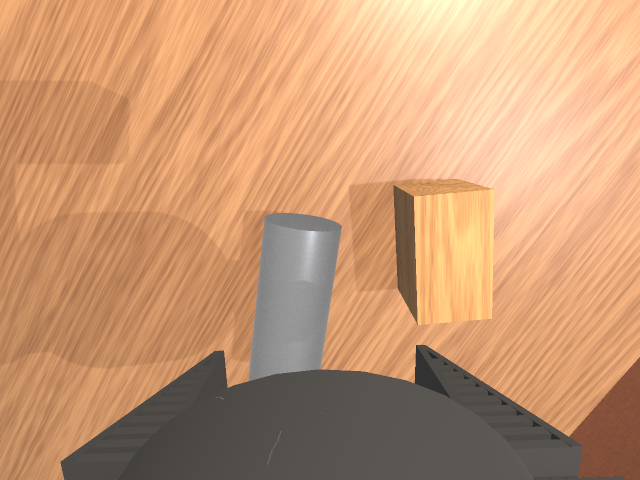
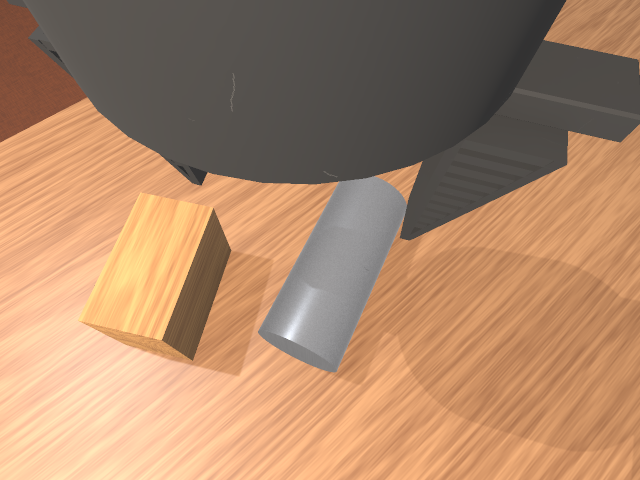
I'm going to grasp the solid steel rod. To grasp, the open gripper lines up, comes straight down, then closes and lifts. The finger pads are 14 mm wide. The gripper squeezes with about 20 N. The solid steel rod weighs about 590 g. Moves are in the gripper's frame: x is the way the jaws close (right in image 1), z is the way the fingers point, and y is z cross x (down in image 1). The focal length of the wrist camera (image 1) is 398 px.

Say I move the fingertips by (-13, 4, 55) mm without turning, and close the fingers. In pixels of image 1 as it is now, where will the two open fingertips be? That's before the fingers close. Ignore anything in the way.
(225, 310) and (356, 307)

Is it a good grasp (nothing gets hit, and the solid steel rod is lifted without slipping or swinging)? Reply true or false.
false
